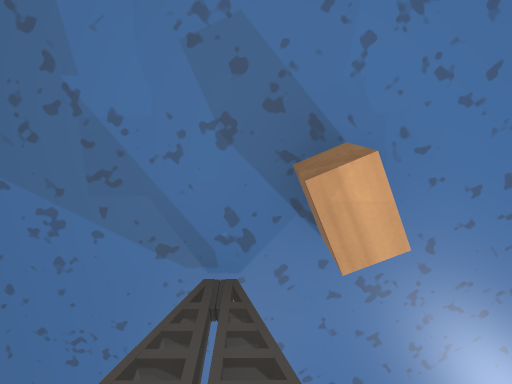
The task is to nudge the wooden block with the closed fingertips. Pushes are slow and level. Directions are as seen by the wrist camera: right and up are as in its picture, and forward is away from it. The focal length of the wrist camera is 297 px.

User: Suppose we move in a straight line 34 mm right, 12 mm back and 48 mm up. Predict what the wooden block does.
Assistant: It slides, and turns clockwise by about 20° (seen from above).

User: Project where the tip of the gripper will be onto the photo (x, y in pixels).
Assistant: (311, 159)

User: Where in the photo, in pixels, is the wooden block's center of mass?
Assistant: (344, 202)
